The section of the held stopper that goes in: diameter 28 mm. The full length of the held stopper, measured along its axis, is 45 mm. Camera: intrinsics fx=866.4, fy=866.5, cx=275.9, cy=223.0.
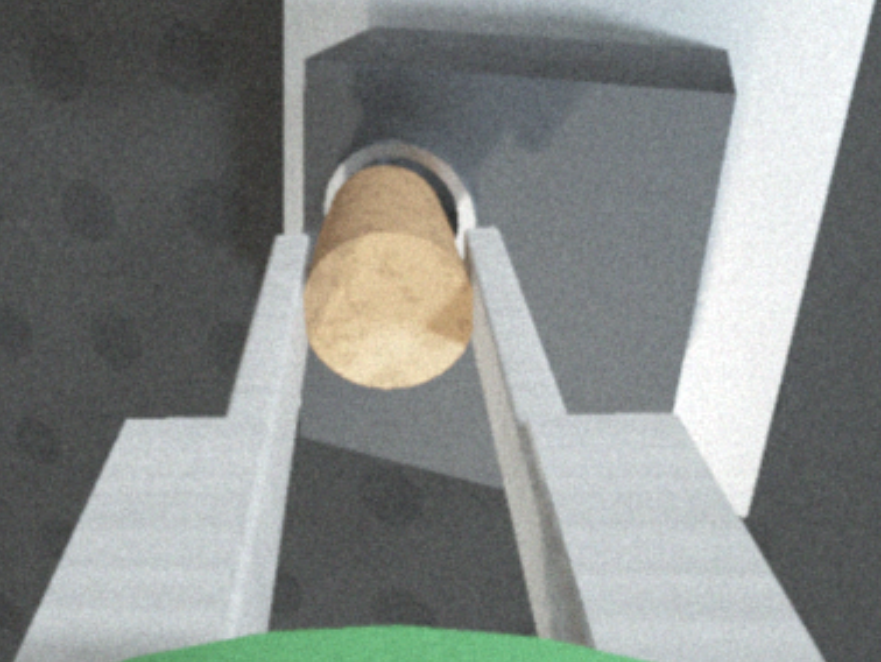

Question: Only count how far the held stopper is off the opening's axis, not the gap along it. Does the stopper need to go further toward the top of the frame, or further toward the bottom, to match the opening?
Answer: Further toward the bottom

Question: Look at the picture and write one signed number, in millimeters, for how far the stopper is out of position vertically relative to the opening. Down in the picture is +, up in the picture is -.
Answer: -1.6 mm

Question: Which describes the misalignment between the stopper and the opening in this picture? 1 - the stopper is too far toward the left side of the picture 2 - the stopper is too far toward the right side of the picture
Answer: 1

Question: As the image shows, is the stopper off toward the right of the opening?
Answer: No

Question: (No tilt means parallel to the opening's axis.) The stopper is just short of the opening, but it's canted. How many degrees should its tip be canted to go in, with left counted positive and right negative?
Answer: -18°

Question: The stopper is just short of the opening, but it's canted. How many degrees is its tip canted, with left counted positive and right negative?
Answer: +18°

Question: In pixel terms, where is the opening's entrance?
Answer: x=396, y=217

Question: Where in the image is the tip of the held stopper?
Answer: x=384, y=219

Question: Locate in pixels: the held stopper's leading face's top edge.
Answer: x=386, y=166

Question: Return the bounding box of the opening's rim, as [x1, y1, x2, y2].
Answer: [338, 156, 459, 275]

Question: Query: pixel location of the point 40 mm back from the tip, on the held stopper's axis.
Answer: x=387, y=298

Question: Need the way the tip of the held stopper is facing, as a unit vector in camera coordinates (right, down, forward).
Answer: [0.10, -0.36, 0.93]

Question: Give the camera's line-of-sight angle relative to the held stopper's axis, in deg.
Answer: 21 deg

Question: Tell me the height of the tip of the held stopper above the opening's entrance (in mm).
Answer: 6.4 mm

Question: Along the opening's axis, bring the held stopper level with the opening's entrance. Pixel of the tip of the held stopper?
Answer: x=392, y=210

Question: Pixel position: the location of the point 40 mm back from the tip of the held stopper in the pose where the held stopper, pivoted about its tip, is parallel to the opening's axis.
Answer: x=318, y=294
